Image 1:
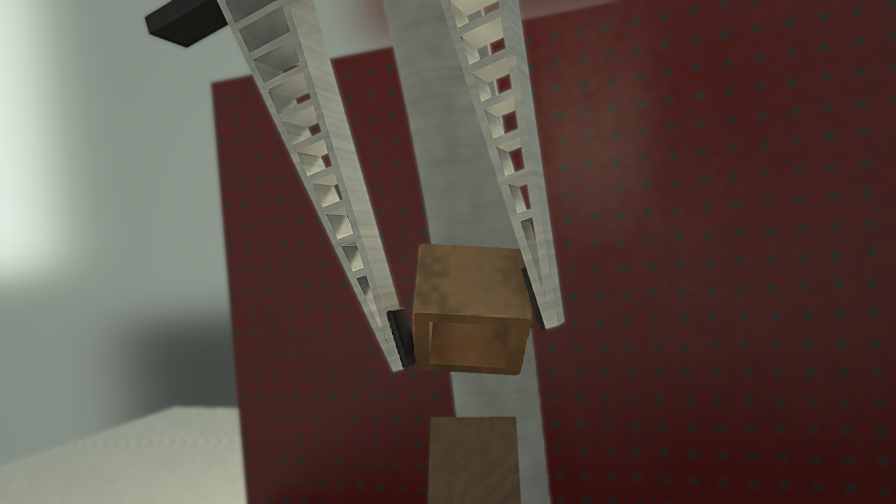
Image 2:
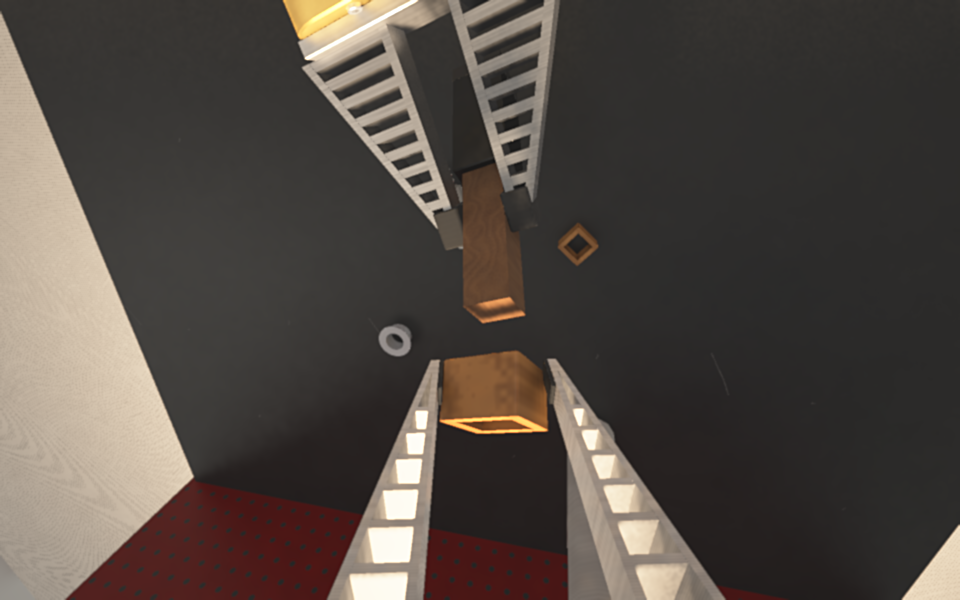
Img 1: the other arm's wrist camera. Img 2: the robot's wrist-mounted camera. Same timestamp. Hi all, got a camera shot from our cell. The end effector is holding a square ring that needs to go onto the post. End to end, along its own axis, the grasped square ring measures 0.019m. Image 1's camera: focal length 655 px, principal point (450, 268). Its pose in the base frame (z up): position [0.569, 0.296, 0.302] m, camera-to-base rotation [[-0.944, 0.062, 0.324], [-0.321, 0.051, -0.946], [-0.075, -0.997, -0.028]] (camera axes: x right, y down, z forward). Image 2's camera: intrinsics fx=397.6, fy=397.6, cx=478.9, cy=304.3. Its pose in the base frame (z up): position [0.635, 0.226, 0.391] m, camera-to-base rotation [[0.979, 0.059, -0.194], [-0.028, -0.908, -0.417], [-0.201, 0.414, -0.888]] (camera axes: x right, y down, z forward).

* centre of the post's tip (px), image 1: (473, 436)
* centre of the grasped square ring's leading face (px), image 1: (469, 346)
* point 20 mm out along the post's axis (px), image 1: (472, 357)
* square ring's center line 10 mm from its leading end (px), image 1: (471, 310)
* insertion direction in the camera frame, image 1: [-0.01, 0.76, -0.65]
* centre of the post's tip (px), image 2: (495, 311)
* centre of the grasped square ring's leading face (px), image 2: (496, 366)
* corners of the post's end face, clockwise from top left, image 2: (463, 306), (509, 297), (525, 315), (482, 322)
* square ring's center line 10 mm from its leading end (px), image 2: (496, 396)
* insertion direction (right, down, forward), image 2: [-0.02, -0.91, 0.41]
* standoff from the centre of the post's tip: 21.7 mm
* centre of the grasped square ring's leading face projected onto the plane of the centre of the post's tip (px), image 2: (494, 308)
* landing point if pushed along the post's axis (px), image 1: (470, 431)

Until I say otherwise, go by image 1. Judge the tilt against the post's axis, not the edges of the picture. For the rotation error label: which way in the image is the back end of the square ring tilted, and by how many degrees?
Right, 2°

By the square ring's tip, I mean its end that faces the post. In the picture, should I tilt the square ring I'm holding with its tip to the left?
No

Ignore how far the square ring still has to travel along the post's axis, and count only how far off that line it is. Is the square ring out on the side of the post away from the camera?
No

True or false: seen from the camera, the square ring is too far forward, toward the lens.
True

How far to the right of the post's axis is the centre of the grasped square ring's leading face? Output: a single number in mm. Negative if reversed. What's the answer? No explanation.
-0.6

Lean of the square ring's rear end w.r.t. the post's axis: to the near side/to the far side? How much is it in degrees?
near side, 3°

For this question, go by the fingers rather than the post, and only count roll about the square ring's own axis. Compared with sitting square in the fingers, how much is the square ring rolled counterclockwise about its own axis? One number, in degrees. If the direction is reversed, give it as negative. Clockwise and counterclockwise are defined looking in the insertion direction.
29
